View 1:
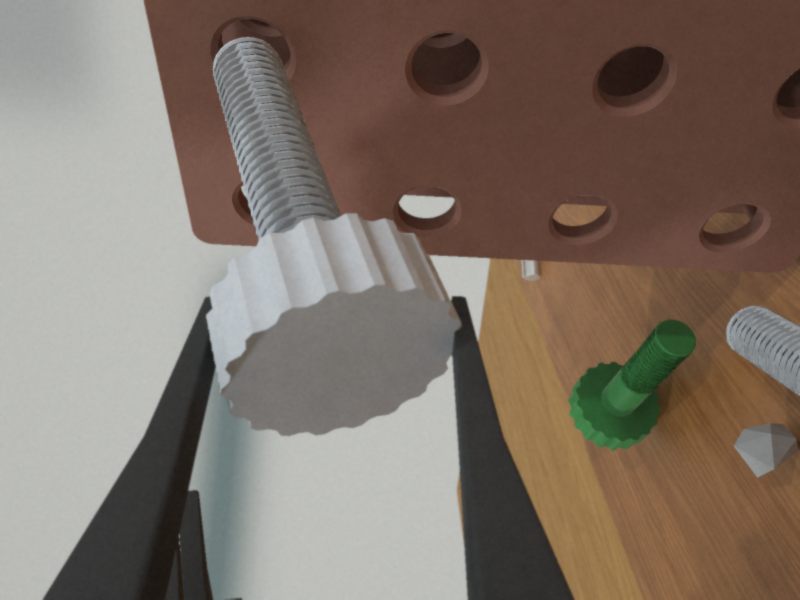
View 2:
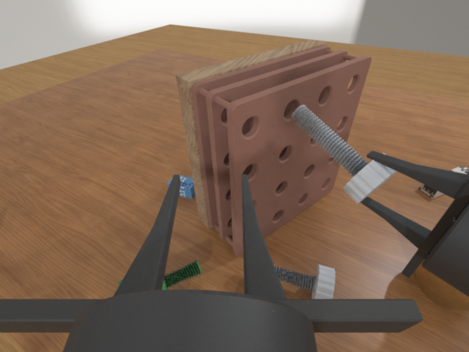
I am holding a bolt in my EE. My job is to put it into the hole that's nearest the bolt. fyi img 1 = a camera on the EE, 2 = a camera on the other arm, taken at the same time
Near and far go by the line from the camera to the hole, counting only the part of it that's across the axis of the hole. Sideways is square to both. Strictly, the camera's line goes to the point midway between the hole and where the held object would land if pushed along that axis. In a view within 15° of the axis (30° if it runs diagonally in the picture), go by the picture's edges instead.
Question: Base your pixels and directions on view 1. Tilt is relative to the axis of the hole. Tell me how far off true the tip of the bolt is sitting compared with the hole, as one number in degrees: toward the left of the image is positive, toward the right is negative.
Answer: 17°
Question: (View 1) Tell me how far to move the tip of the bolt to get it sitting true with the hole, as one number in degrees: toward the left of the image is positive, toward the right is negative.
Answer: -17°
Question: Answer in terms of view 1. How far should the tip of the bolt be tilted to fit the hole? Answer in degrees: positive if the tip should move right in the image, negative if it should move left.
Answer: +17°
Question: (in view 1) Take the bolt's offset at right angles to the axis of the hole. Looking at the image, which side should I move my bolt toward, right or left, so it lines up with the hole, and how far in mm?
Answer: Right, 0.8 mm
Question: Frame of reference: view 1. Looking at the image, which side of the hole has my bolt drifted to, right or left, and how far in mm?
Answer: Left, 0.8 mm
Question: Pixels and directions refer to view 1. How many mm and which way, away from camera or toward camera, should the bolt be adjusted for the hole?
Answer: 0.7 mm away from the camera.
